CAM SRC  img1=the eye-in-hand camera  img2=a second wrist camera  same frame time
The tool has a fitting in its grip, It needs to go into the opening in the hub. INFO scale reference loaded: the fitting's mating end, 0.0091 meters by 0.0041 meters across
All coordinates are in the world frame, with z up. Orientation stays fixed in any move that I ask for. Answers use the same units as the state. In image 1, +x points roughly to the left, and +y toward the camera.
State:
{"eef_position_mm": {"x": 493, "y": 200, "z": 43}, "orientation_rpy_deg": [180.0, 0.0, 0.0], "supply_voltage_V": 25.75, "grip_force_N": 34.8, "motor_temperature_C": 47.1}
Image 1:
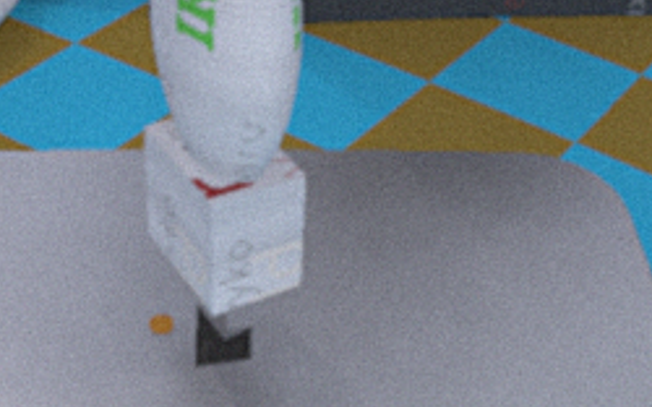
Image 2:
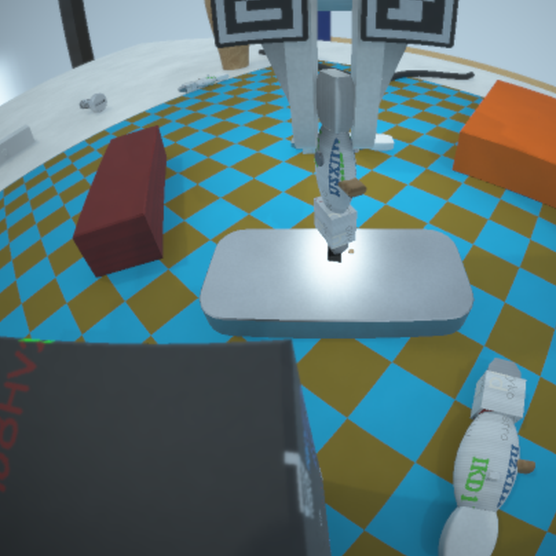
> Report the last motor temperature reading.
47.1 C
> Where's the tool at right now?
{"x": 493, "y": 200, "z": 43}
